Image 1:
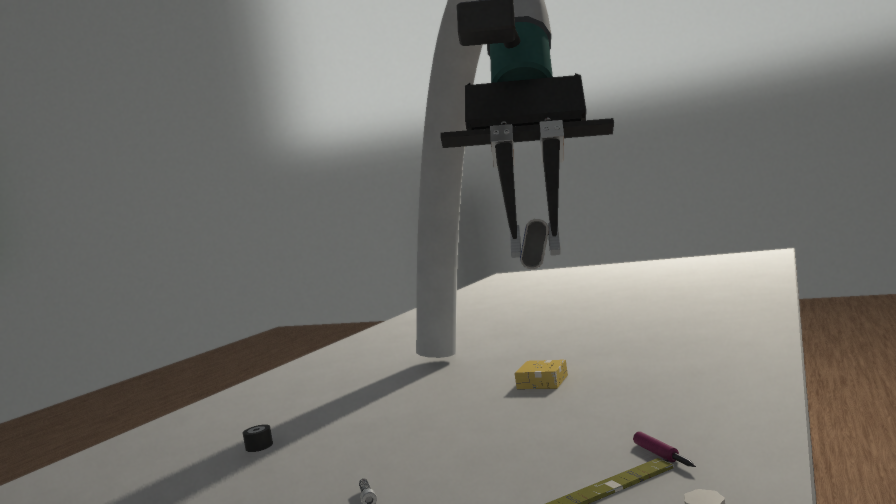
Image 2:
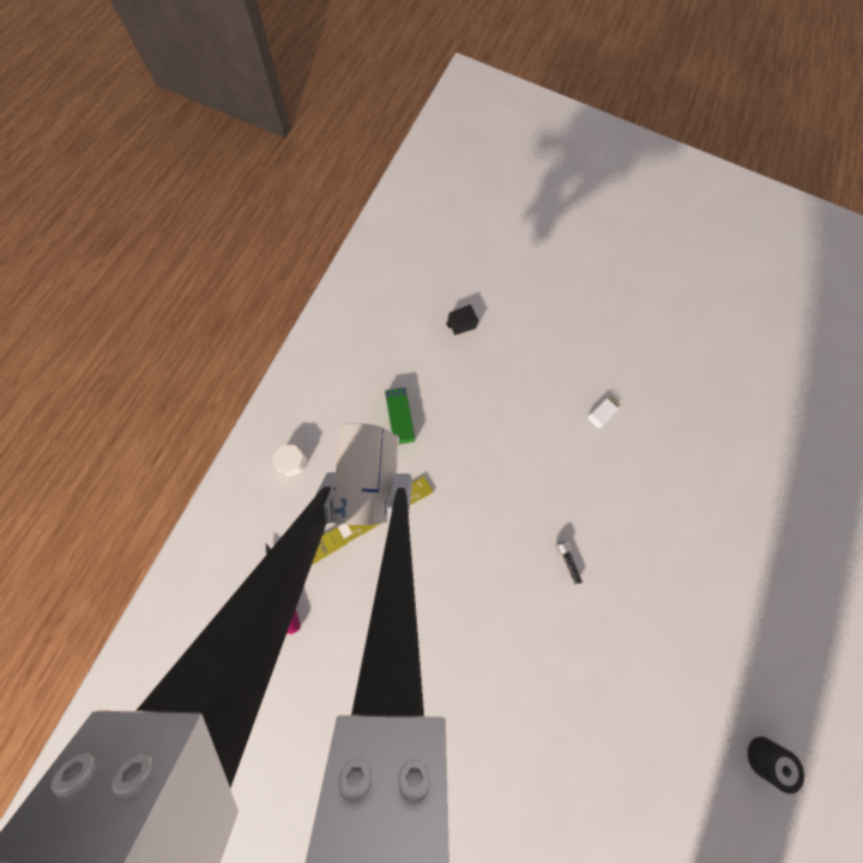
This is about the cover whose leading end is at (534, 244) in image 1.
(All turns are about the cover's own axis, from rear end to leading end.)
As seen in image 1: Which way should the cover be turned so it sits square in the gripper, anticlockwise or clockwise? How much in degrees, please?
14° anticlockwise

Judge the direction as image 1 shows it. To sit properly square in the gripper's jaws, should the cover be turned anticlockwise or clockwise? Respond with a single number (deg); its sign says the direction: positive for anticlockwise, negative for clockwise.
+14

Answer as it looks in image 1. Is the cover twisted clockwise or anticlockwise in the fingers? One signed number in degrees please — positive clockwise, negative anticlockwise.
+14
